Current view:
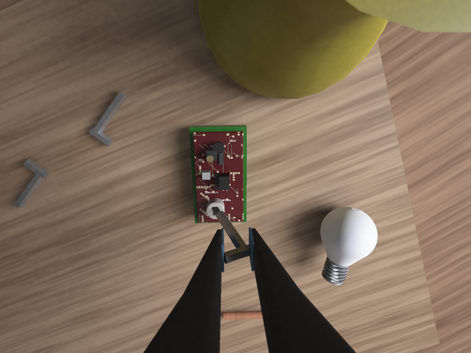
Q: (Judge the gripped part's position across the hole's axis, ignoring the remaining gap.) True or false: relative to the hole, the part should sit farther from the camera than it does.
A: True
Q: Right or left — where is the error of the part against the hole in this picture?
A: Right
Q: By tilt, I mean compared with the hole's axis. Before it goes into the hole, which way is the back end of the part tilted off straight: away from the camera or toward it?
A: The back end is tilted 13° away from the camera.
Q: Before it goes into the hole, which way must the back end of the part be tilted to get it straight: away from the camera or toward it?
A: The back end must be tilted 13° toward the camera.
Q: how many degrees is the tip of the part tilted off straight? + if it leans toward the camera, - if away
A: +13°
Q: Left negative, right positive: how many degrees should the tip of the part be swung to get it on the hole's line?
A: 25°
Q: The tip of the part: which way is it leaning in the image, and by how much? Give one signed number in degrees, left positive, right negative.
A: 25°
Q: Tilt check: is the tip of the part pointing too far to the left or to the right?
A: left
